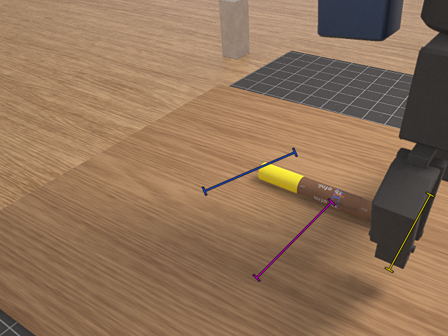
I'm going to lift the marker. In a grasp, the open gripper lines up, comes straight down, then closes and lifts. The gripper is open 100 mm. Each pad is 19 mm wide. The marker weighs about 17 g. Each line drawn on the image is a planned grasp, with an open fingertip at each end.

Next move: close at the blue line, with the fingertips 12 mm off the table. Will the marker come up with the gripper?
No
